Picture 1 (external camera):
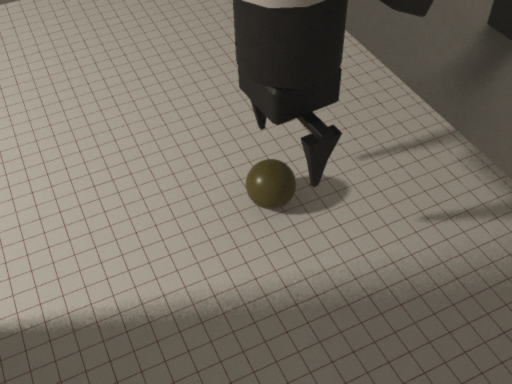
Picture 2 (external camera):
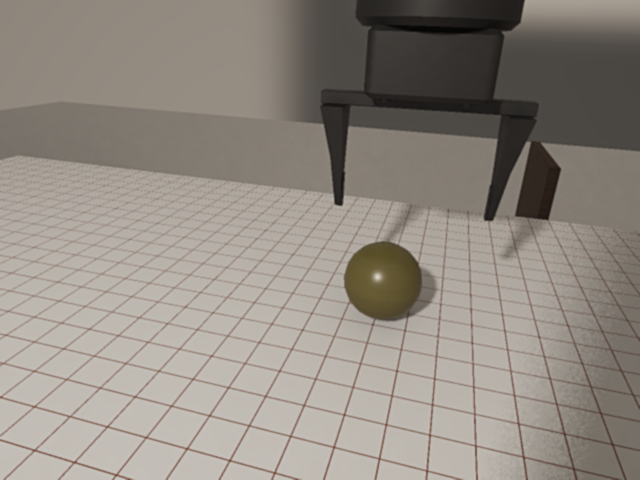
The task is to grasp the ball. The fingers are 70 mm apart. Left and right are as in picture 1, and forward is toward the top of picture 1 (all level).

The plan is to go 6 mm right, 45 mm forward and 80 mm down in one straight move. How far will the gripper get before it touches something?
About 66 mm
